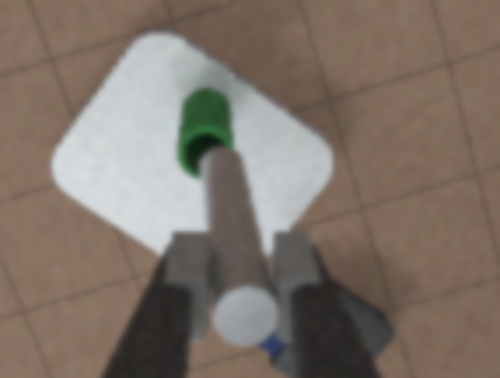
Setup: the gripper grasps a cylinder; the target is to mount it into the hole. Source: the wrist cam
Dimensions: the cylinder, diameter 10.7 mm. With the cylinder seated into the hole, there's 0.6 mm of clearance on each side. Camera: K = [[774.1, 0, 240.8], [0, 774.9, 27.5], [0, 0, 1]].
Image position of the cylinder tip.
(222, 167)
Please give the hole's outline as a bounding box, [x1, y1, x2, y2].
[183, 132, 228, 174]
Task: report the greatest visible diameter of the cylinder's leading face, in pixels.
45
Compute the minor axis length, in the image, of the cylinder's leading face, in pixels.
41
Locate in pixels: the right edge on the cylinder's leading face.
(245, 167)
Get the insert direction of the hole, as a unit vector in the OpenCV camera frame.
[-0.04, -0.22, 0.97]
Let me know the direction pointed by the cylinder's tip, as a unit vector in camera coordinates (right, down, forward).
[-0.09, -0.23, 0.97]
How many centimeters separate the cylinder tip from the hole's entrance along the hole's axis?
2.11 cm
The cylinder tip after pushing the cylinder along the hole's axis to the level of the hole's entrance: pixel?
(221, 135)
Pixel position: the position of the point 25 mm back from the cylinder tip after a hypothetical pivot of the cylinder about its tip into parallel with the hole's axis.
(224, 216)
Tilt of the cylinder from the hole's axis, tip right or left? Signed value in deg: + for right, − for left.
-3
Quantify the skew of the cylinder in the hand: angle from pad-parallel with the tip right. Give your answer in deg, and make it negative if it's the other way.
-5
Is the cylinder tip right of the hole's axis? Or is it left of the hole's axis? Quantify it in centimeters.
0.42 cm right
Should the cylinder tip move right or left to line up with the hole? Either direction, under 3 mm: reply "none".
Left
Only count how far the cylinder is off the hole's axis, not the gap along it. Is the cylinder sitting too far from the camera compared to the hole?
No
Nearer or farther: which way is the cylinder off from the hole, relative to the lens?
Nearer
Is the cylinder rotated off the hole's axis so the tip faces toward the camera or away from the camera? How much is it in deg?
1 degree toward
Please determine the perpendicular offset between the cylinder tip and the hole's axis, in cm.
0.66
